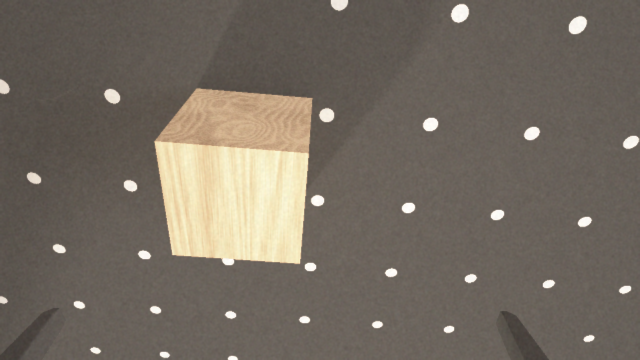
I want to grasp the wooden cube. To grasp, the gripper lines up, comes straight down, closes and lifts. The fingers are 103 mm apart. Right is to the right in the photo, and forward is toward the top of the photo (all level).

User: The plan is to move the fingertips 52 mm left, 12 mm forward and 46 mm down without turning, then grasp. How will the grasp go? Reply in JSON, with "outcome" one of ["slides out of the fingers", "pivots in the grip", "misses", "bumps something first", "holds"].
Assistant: {"outcome": "bumps something first"}

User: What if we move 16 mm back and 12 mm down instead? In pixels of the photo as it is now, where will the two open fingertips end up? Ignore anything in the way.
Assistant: (106, 314) and (468, 316)
